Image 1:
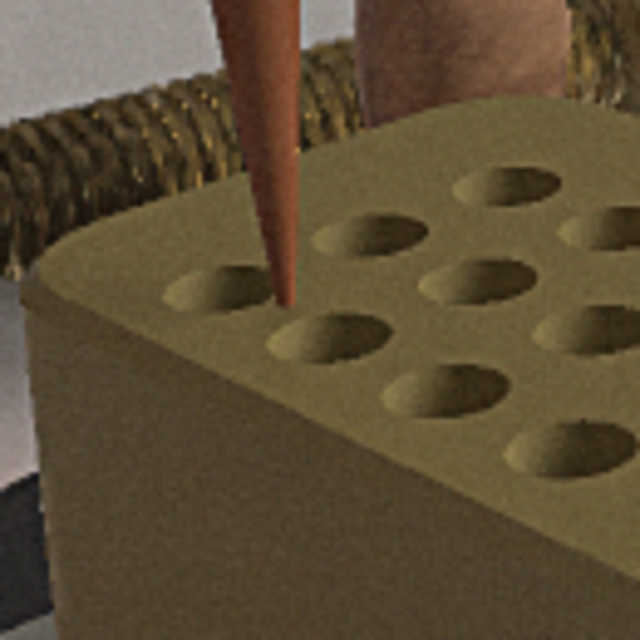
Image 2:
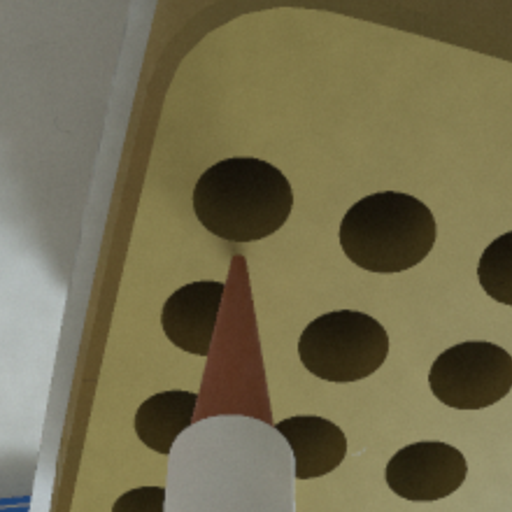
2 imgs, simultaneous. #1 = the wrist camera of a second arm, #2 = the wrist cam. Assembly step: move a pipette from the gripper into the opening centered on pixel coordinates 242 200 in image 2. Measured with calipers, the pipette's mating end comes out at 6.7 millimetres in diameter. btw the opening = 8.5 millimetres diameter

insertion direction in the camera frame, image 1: [0.03, 0.97, 0.26]
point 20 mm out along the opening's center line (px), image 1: (200,22)
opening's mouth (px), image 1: (224,288)

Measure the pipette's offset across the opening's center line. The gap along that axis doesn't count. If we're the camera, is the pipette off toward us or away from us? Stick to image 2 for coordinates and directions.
away from us

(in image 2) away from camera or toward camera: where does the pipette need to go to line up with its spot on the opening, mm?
toward camera, 6 mm
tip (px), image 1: (286,303)
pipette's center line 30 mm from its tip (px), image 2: (230,495)

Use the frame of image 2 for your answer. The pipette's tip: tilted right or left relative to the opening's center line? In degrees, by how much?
right, 1°
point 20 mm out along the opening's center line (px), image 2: (244,337)
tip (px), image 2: (238,261)
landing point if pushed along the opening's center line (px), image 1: (286,306)

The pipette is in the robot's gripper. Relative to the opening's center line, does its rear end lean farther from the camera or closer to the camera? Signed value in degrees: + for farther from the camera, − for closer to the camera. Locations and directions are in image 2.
0
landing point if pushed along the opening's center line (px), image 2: (238,260)

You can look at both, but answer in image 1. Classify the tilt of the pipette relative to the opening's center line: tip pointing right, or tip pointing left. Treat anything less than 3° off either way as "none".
none

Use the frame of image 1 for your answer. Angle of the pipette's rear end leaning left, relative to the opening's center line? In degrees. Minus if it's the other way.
1
